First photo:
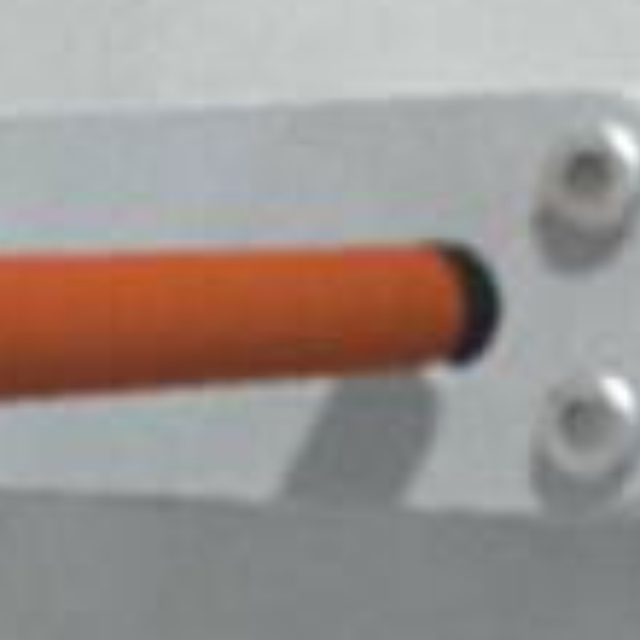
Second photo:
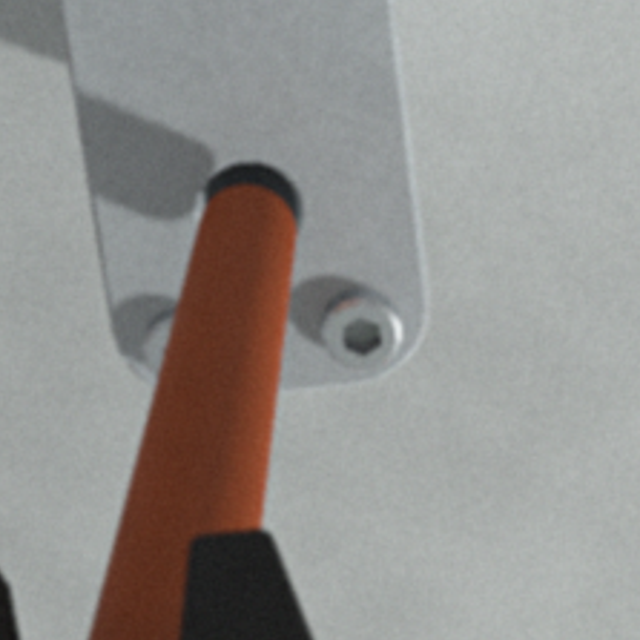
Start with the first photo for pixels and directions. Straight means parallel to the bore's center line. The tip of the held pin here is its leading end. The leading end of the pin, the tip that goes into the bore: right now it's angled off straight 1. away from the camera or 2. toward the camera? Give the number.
2

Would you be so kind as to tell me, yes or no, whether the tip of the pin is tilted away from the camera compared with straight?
No

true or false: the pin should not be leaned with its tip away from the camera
false

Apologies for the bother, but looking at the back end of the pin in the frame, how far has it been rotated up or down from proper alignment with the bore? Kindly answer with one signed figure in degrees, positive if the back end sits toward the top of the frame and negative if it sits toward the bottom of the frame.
-3°

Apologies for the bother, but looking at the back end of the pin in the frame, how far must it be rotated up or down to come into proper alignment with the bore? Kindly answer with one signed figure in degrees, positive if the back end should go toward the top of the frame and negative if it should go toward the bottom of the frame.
+3°

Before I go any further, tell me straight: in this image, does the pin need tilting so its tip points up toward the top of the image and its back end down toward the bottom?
No
